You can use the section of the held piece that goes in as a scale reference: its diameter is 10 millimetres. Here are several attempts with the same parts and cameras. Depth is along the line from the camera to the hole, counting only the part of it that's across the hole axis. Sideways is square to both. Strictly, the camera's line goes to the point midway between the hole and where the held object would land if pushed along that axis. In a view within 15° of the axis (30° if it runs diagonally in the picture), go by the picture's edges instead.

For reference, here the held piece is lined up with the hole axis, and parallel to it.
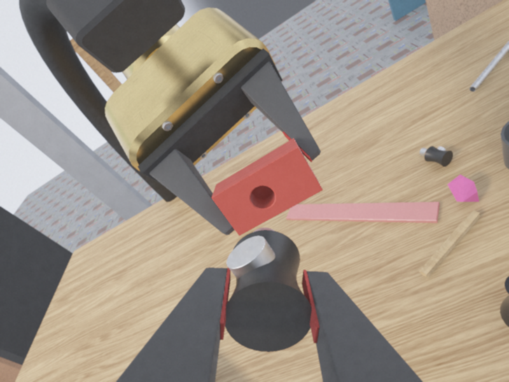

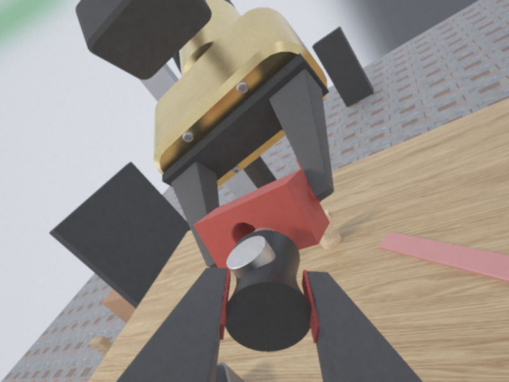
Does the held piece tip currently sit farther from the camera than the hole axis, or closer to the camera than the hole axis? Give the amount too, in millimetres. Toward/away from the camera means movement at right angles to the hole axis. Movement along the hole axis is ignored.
closer, 7.2 mm
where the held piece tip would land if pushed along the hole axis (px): [269, 235]

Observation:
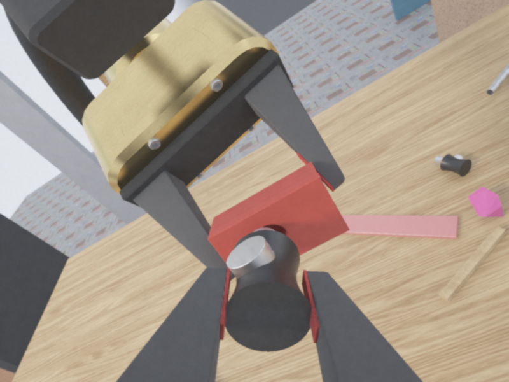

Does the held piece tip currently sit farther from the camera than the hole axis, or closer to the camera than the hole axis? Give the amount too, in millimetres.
closer, 1.5 mm
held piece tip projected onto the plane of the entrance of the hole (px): [264, 235]

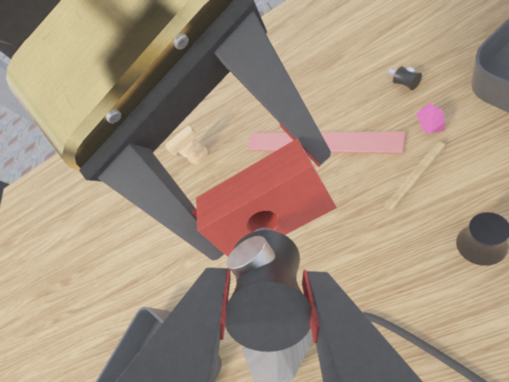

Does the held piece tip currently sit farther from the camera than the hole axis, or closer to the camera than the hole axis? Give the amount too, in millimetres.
farther, 1.4 mm
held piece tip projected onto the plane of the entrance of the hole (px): [261, 226]
